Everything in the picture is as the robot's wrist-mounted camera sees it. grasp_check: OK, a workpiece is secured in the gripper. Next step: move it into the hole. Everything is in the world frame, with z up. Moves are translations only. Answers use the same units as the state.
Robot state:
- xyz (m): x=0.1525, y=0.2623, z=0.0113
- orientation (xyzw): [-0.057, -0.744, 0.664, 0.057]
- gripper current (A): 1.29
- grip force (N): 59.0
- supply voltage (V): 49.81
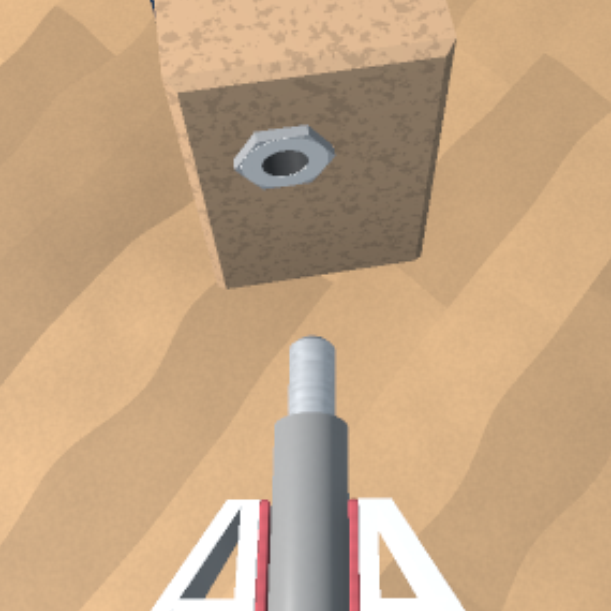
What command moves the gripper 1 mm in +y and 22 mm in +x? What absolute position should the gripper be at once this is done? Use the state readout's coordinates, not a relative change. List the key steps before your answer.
Now at x=0.1525, y=0.2623, z=0.0113
Move by x=0.0220, y=0.0010, z=0.0000
x: 0.1525 + 0.0220 = 0.1745
y: 0.2623 + 0.0010 = 0.2633
z: 0.0113 + 0.0000 = 0.0113
Final answer: x=0.1745, y=0.2633, z=0.0113
